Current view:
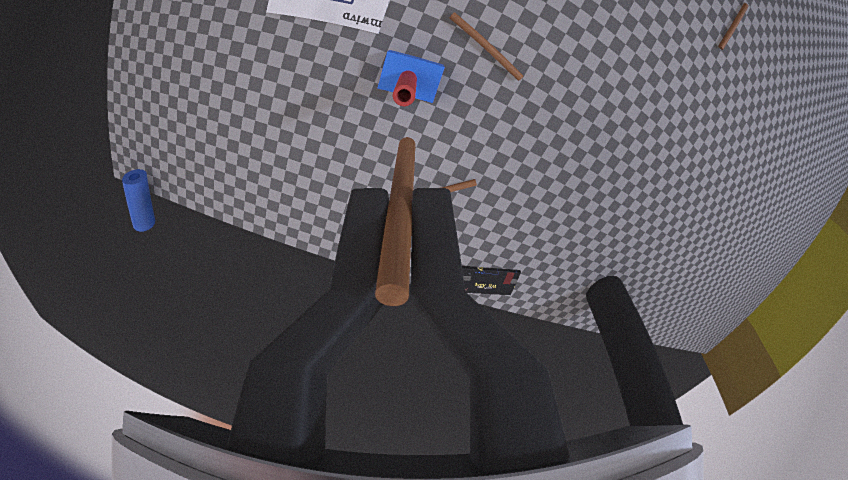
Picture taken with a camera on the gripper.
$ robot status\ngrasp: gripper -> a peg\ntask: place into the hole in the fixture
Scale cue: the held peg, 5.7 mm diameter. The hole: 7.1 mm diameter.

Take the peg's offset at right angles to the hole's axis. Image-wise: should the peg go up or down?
Up

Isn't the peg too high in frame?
No

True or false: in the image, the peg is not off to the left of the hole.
True
